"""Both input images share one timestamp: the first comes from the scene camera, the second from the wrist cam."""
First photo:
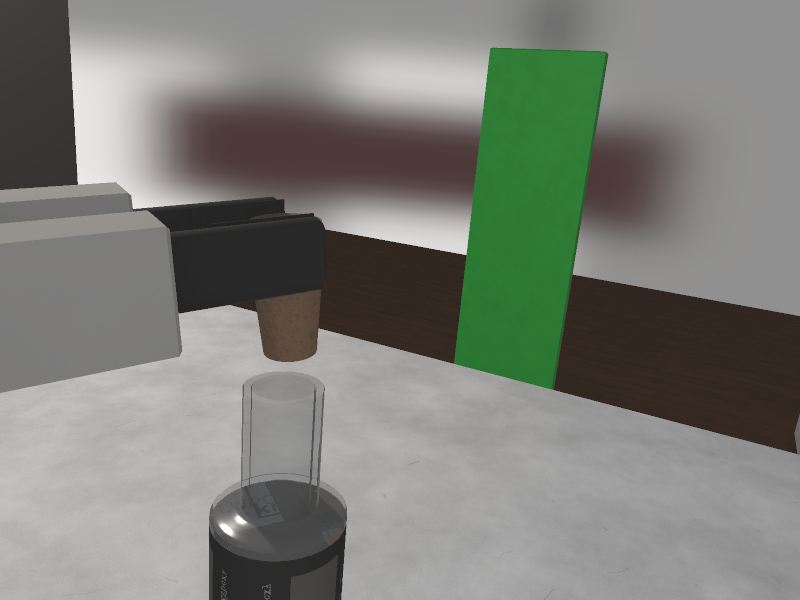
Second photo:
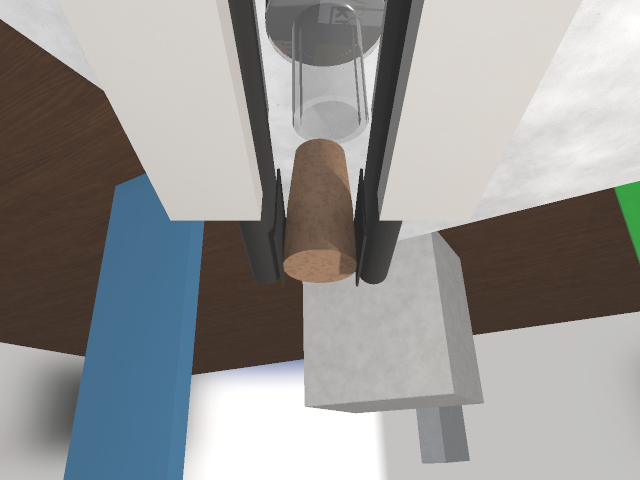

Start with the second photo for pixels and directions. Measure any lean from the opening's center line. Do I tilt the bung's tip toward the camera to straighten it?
Yes.

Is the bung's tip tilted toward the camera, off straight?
No.

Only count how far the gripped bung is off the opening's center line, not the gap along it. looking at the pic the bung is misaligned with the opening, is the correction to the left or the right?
to the right
